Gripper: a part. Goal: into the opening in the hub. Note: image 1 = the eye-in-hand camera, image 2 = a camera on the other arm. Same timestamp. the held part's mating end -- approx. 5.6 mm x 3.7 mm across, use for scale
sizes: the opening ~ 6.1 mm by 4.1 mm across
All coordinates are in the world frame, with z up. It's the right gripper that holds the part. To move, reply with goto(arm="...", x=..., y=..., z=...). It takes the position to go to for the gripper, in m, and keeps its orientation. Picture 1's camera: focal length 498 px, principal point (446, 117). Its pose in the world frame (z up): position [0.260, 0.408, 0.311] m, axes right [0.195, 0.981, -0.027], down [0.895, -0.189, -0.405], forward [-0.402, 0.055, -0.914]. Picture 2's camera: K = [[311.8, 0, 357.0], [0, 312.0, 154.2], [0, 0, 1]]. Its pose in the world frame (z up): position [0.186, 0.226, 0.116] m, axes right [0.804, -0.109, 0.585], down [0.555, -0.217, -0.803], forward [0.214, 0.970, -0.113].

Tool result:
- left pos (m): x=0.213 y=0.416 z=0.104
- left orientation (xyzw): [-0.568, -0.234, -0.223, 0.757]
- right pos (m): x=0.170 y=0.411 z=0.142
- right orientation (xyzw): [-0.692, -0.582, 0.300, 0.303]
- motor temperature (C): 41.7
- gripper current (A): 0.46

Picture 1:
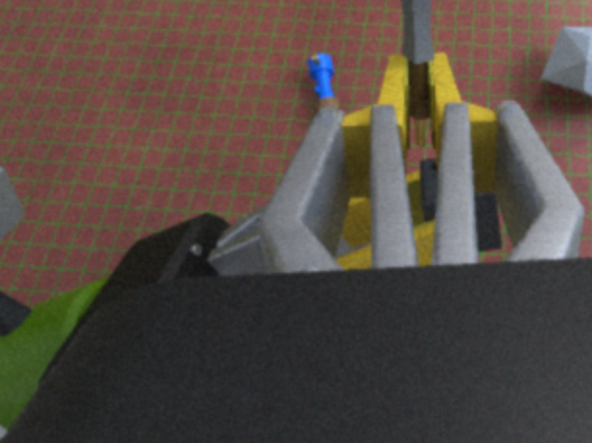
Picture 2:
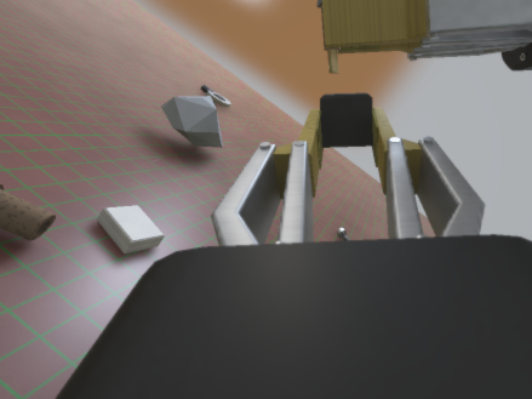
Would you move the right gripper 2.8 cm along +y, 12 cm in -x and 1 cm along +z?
goto(arm="right", x=0.050, y=0.439, z=0.152)
